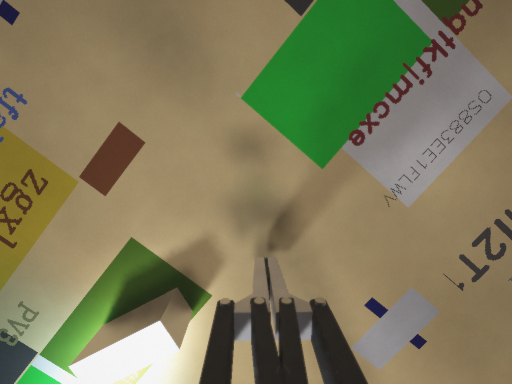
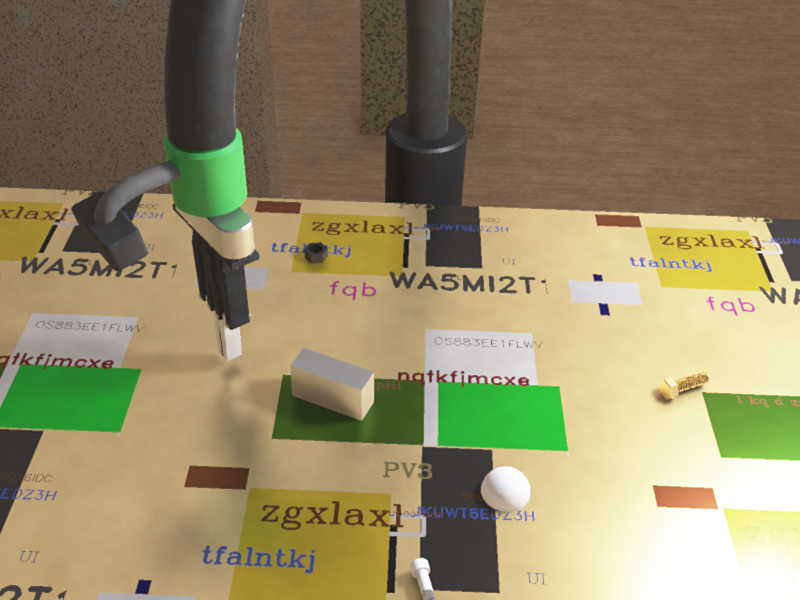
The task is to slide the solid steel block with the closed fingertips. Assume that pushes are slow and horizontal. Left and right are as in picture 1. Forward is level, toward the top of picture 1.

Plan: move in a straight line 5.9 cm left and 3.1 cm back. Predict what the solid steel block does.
It slides along with almost no turn.
